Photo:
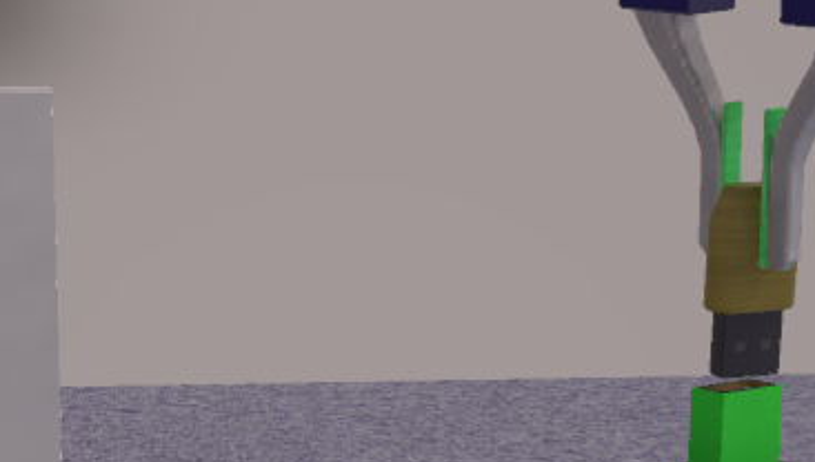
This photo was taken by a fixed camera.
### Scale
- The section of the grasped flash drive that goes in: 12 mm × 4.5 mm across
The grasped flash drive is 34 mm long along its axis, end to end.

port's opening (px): [737, 386]
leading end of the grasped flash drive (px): [743, 374]
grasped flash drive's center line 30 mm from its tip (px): [755, 206]
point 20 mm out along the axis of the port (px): [742, 274]
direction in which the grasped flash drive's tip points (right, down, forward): [-0.02, 0.96, 0.30]
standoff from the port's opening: 2.0 mm
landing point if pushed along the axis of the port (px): [743, 384]
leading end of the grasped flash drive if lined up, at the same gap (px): [737, 375]

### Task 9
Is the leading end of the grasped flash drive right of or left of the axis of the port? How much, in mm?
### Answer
right, 1.1 mm

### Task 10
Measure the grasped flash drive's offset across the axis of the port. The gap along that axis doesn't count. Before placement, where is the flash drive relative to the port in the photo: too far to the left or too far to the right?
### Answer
It's too far to the right.

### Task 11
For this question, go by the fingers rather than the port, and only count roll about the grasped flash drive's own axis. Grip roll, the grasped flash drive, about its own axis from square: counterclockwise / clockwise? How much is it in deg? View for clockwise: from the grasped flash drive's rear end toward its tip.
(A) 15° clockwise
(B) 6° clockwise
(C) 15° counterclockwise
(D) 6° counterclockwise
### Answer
A

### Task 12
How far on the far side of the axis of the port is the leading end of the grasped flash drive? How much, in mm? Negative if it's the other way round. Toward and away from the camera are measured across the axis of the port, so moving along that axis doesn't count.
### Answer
+1.4

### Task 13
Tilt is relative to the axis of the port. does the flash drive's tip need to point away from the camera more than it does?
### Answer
no

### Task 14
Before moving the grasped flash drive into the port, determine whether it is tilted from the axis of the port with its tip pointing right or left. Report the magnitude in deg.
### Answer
left, 1°

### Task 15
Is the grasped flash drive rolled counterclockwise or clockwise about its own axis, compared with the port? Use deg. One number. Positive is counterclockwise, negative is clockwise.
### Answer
-15
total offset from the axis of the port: 1.8 mm
